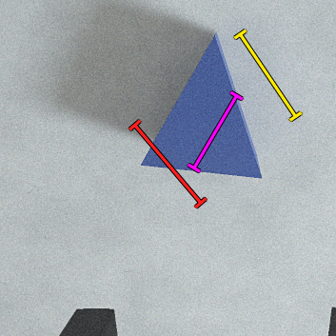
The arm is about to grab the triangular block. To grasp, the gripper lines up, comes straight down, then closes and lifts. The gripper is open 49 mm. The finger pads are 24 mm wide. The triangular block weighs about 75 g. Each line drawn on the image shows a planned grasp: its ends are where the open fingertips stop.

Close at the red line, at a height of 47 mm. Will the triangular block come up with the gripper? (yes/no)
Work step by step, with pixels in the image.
Open fingertips: (134, 125) and (200, 202)
Way in: clear.
Between the pads: nothing. They close 4 mm short of it.
Answer: no
